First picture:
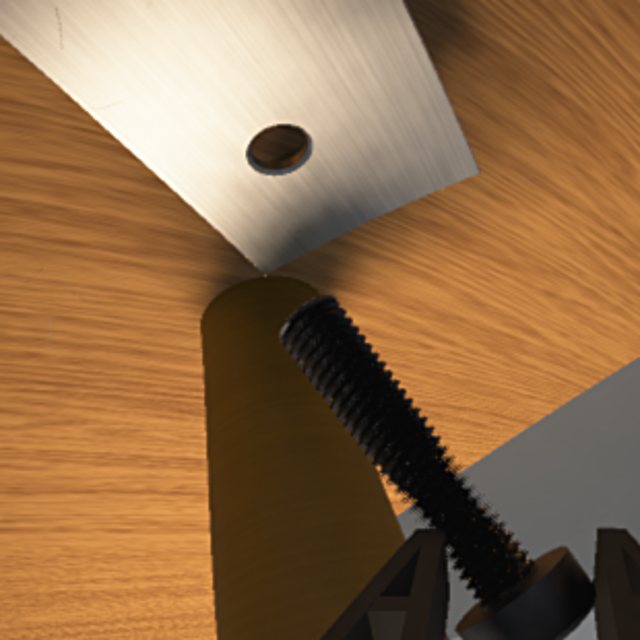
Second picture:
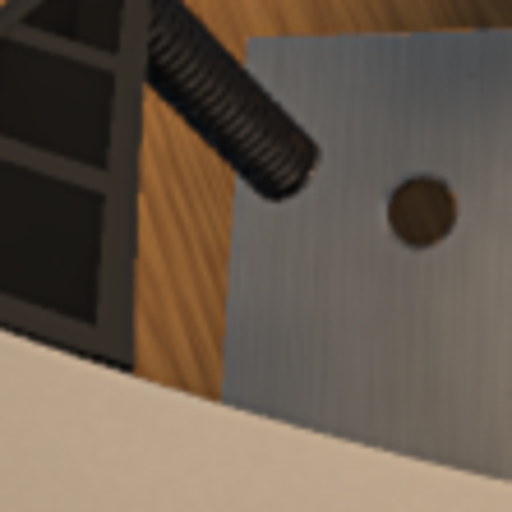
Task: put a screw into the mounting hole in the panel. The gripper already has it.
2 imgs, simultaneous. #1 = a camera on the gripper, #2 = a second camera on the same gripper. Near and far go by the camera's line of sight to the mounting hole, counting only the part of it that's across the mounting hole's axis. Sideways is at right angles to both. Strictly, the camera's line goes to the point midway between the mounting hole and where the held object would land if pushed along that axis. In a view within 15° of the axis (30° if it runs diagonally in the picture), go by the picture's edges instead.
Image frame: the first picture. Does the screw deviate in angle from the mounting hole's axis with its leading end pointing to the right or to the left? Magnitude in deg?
23° left
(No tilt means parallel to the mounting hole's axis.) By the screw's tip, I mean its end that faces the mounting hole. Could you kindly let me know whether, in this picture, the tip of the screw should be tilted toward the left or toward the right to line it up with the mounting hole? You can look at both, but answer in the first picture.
The tip should be tilted toward the right.
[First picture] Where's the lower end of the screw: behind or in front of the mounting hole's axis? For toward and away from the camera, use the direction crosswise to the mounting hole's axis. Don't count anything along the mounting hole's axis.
in front
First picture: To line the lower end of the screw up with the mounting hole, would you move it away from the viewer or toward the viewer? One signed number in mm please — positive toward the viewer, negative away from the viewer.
-4.2
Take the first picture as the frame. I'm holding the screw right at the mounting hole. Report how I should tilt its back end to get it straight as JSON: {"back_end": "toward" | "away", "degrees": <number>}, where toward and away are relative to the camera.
{"back_end": "toward", "degrees": 15}
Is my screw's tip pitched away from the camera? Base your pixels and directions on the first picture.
No.
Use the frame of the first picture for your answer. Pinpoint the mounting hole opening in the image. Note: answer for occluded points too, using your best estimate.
(279, 150)
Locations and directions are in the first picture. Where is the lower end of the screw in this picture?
(306, 317)
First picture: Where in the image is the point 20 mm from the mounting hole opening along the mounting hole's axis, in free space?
(290, 217)
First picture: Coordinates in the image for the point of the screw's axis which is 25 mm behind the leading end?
(411, 457)
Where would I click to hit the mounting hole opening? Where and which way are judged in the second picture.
(419, 210)
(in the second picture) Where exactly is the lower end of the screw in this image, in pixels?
(289, 171)
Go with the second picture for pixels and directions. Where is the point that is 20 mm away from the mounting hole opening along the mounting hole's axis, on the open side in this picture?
(373, 183)
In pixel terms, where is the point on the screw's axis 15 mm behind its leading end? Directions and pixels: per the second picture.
(217, 97)
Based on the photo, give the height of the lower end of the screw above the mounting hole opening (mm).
45.8
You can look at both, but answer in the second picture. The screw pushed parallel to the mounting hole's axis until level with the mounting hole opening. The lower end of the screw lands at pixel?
(410, 236)
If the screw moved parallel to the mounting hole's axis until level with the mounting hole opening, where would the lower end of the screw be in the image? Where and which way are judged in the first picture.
(274, 133)
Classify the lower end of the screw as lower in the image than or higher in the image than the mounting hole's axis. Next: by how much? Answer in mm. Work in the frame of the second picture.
4.1 mm lower
